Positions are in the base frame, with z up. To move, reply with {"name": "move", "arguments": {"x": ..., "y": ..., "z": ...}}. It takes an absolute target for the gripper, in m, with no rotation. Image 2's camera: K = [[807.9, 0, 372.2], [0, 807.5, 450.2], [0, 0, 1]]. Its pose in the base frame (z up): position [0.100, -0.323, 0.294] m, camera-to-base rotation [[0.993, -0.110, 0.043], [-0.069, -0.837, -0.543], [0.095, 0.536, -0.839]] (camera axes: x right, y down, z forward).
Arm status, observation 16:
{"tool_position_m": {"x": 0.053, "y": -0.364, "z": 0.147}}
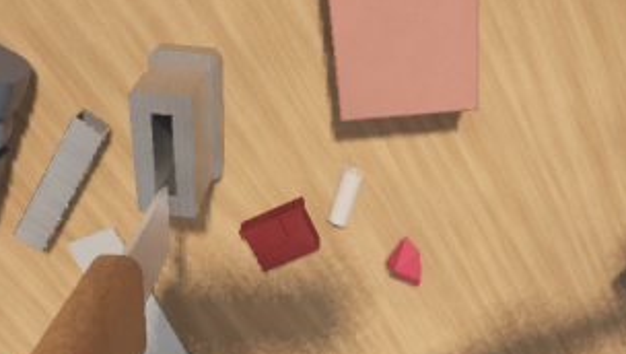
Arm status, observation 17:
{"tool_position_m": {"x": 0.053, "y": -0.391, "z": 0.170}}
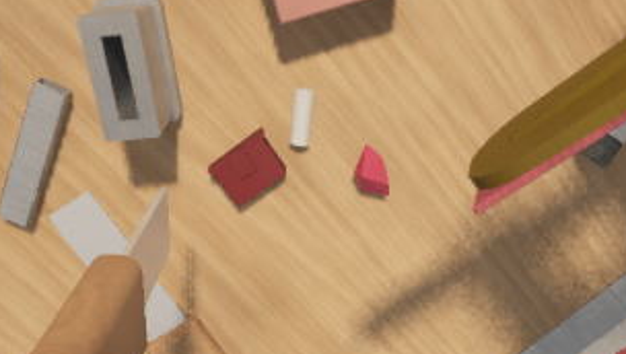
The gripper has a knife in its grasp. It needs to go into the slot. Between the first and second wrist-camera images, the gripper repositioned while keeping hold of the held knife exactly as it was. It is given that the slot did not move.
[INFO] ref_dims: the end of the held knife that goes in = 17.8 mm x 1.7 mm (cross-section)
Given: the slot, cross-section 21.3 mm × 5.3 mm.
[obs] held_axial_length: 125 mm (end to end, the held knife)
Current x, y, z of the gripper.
{"x": 0.053, "y": -0.391, "z": 0.170}
